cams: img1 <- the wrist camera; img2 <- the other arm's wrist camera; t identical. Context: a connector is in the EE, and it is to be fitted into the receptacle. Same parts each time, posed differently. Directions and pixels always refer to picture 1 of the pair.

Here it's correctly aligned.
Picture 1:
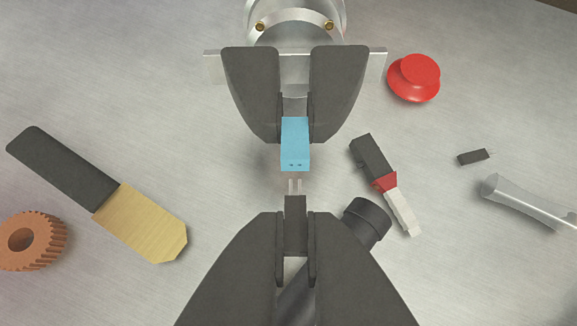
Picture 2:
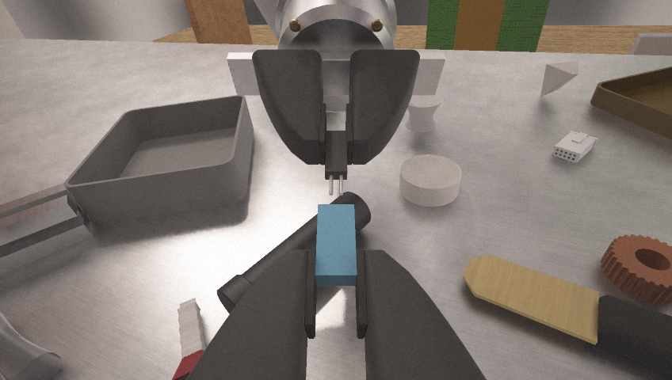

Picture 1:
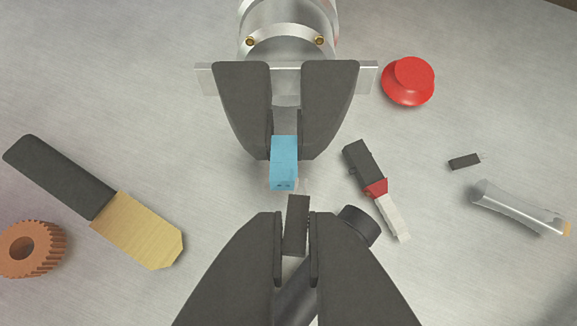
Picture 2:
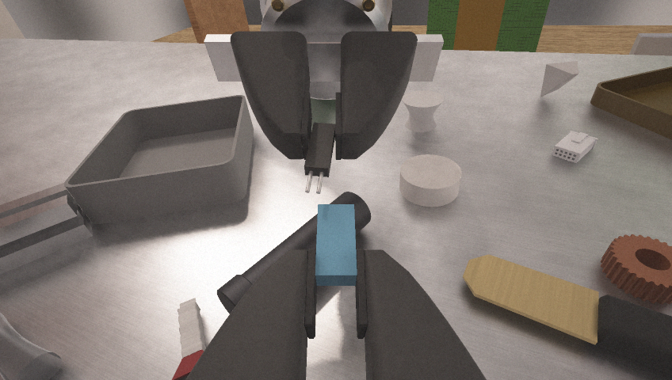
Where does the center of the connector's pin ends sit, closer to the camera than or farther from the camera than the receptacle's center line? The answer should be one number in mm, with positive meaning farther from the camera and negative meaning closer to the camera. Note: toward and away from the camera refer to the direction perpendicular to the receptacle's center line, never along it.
-8.6
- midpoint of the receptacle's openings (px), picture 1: (283, 185)

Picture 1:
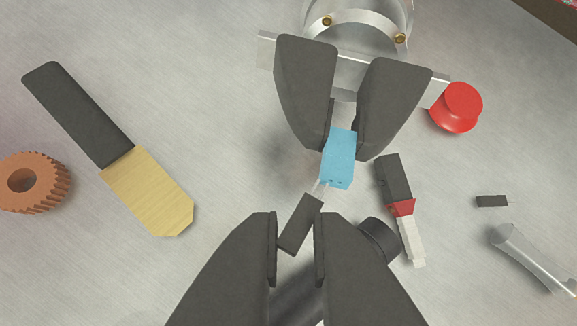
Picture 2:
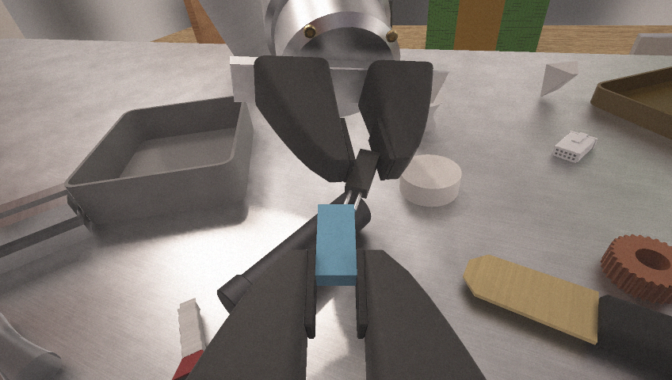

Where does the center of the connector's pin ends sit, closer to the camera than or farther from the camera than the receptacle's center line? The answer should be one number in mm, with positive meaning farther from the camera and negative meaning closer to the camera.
-0.7
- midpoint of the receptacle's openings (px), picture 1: (334, 182)

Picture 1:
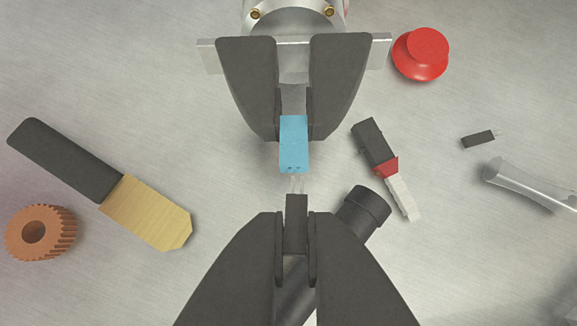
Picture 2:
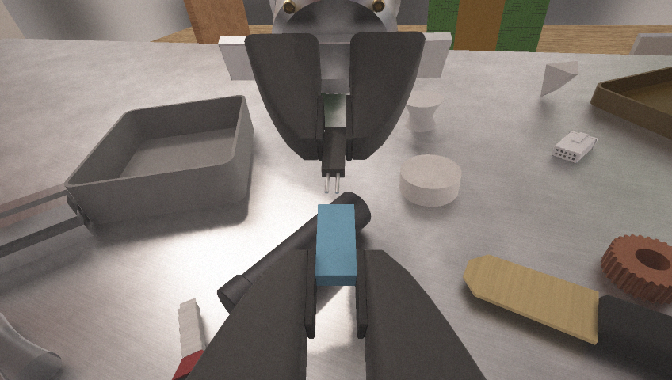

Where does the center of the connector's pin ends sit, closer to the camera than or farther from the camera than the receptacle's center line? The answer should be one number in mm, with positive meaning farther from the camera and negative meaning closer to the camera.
-3.2
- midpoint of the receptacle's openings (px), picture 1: (294, 168)
